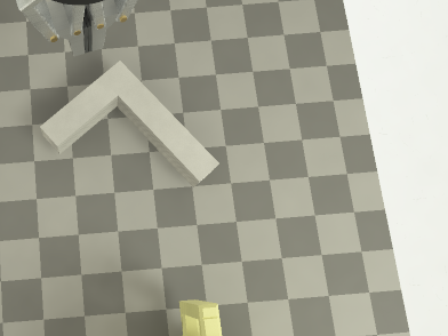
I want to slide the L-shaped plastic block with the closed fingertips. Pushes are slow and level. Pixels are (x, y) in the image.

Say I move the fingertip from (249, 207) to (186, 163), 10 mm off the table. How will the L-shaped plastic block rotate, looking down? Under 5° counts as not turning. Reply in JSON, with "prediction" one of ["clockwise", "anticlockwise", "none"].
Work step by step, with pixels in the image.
In the image, it goes mostly left.
The center of mass is at (129, 121).
The push's line passes through the center of mass.
Pushing left, through the center of mass, slides it with almost no turn.
Answer: {"prediction": "none"}
